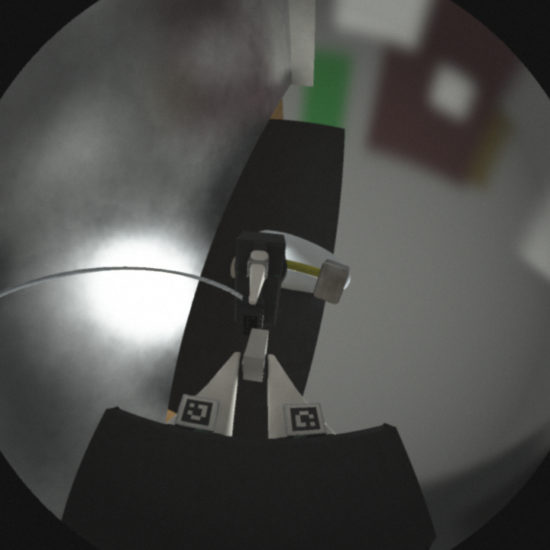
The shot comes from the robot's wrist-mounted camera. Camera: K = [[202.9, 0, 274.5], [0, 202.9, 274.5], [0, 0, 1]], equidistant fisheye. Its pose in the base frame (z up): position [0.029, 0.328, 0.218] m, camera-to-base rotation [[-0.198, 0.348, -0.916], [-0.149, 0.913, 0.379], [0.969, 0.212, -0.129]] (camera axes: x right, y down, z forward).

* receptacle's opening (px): [250, 325]
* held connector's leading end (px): [259, 340]
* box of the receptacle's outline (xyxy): [242, 315, 257, 336]
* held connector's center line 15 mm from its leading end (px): [256, 355]
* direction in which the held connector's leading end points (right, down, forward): [0.07, -0.37, 0.92]
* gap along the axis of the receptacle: 2.89 cm
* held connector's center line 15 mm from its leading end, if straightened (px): [257, 356]
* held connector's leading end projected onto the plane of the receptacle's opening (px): [261, 316]
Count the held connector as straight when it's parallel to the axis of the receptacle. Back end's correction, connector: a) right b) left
a
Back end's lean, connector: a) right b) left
b
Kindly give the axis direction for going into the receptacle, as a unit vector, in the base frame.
[-0.98, 0.00, -0.20]
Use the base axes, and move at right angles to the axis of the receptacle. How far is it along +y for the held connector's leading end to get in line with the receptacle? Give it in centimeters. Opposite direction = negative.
1.09
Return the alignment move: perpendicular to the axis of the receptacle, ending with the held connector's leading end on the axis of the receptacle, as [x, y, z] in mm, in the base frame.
[1.7, 10.9, -8.3]
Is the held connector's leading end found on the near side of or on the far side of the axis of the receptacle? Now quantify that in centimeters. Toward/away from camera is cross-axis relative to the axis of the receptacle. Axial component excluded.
near side, 1.09 cm
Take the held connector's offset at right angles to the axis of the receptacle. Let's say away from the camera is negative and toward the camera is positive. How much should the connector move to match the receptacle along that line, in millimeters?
-10.9 mm
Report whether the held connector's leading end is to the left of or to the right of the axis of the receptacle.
right
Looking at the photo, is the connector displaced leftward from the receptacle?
No
